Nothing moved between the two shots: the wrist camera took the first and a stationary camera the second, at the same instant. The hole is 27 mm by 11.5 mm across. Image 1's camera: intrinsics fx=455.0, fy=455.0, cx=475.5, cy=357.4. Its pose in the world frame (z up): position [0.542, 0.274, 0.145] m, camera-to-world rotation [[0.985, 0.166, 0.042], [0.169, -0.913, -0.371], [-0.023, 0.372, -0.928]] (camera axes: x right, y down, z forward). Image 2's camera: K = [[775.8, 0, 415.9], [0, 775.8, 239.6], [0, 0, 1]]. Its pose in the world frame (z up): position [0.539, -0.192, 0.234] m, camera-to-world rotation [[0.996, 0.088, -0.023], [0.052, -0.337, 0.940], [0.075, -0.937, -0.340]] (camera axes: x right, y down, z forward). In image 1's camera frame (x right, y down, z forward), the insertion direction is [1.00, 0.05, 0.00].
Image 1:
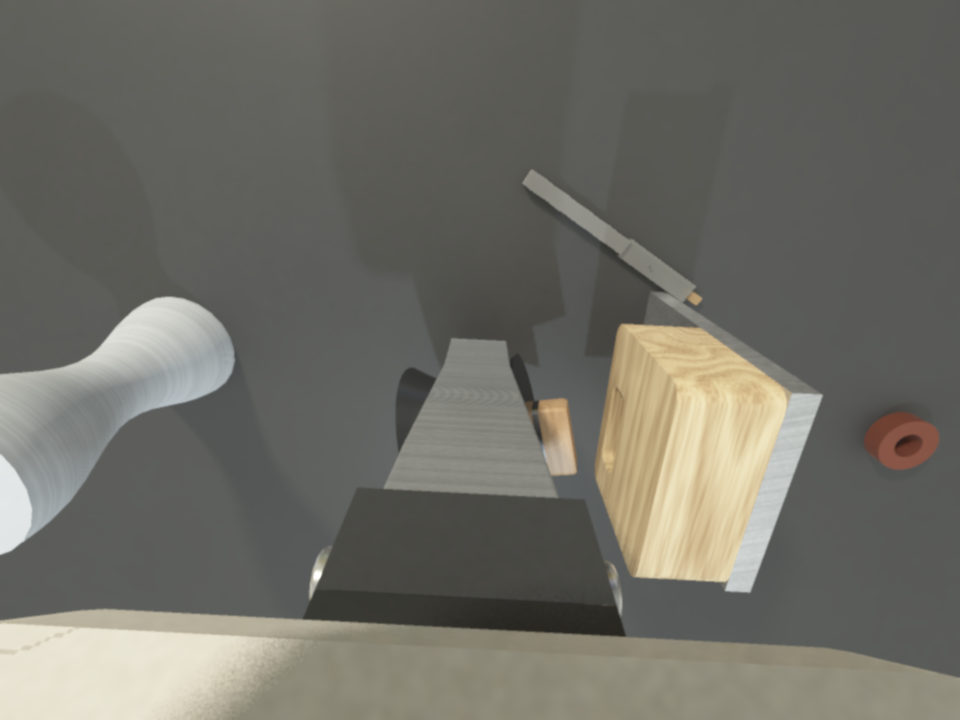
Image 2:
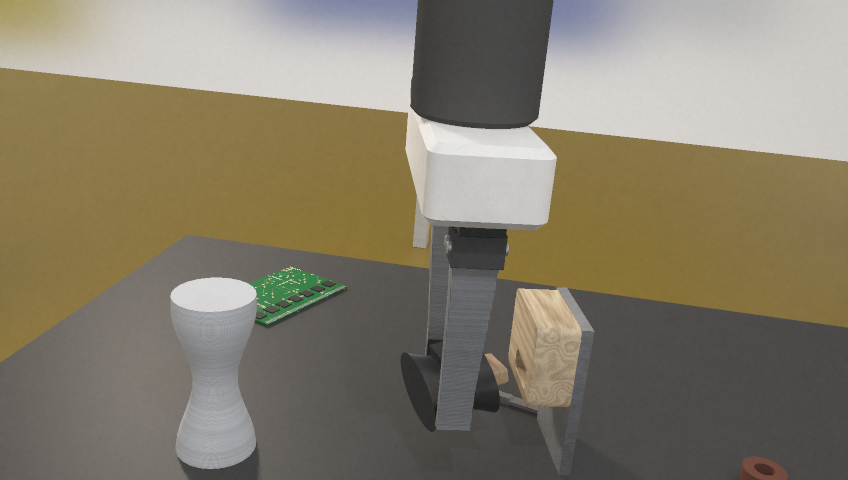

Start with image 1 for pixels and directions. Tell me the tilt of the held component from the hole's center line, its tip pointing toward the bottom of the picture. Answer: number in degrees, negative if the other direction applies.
-7
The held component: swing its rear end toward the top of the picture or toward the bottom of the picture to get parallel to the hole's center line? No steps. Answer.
up
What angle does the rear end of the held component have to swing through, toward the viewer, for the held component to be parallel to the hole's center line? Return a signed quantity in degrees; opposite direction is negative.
17
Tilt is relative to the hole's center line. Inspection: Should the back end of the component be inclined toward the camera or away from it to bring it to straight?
The back end should be inclined 17° toward the camera.
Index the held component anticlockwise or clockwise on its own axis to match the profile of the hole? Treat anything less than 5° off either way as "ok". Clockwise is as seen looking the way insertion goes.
ok
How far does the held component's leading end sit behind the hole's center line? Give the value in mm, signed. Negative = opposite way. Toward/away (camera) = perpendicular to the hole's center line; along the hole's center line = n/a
0
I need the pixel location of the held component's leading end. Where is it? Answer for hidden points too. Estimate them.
[572, 436]
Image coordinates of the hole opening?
[612, 430]
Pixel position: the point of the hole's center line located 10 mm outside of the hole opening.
[581, 428]
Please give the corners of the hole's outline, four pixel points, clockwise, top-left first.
[614, 384], [624, 400], [610, 476], [601, 455]
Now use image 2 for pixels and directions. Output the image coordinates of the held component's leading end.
[499, 367]
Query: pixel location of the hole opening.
[520, 368]
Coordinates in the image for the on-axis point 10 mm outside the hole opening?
[503, 367]
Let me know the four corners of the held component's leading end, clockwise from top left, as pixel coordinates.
[490, 352], [507, 369], [508, 381], [491, 364]
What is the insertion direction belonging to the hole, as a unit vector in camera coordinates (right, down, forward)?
[0.99, 0.05, 0.09]
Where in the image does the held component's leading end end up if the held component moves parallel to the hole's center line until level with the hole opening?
[521, 367]
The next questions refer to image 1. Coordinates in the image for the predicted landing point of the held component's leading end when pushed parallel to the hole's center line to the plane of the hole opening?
[612, 438]
